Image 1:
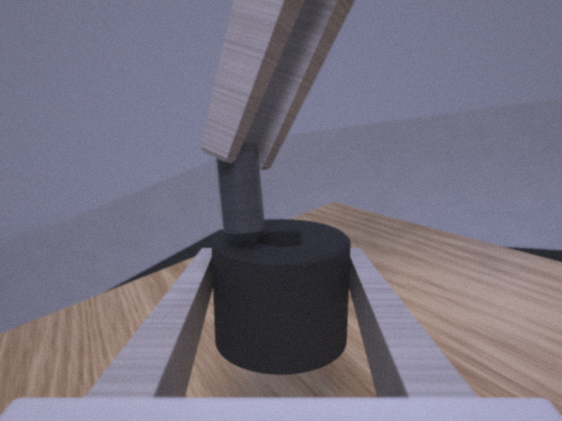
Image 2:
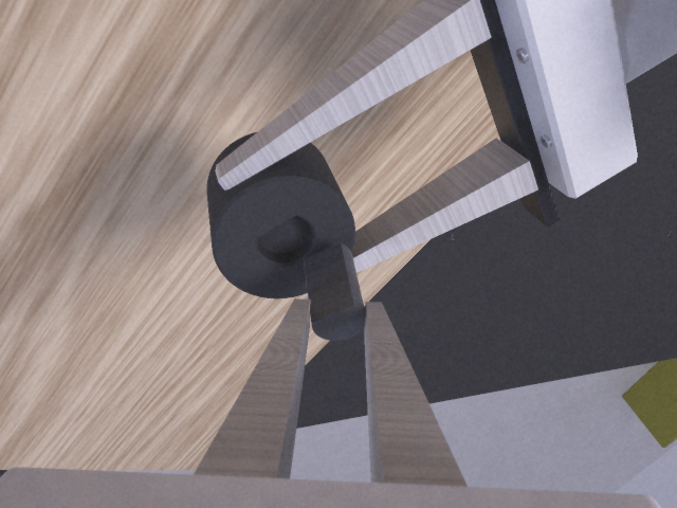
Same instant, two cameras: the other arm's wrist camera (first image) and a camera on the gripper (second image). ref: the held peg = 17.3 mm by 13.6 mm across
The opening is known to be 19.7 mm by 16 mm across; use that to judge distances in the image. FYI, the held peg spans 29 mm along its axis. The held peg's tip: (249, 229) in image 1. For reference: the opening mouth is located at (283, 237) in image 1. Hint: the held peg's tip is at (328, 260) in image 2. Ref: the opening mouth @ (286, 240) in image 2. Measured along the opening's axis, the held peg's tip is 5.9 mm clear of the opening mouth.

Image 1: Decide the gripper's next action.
Tilt the held peg's tail end 5 degrees to the right and 9 degrees toward the viewer, pivoting on its leading end. Move the held peg 12 mm to the right and 9 mm away from the viewer. Then push it straight in.

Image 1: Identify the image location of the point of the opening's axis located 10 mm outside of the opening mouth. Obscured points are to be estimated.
(283, 210)

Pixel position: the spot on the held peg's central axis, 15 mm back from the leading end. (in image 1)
(244, 185)

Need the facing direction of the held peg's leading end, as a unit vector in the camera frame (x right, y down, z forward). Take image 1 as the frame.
[0.09, 0.99, 0.11]

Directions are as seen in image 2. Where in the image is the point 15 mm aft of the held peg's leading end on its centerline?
(333, 291)

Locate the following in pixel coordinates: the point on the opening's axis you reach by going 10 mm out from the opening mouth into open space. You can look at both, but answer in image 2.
(290, 257)

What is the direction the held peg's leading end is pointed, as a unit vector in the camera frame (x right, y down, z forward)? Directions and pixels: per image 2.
[-0.14, -0.67, 0.73]

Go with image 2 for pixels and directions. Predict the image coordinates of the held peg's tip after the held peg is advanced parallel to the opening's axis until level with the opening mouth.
(324, 250)

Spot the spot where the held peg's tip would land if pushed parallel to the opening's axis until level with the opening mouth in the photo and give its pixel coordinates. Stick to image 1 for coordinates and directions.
(249, 245)
